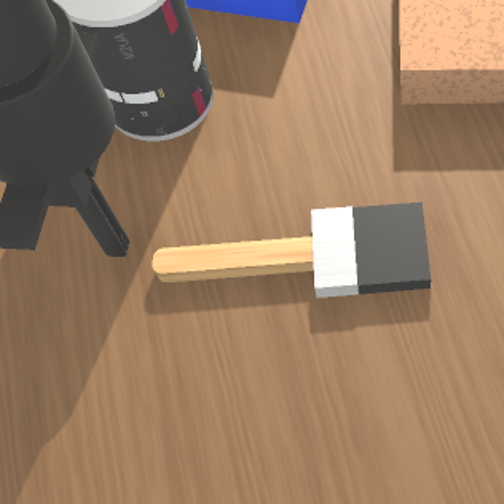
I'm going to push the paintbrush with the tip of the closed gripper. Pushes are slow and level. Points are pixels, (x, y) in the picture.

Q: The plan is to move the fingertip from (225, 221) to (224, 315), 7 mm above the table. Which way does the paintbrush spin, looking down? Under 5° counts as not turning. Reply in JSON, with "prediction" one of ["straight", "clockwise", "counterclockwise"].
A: {"prediction": "counterclockwise"}
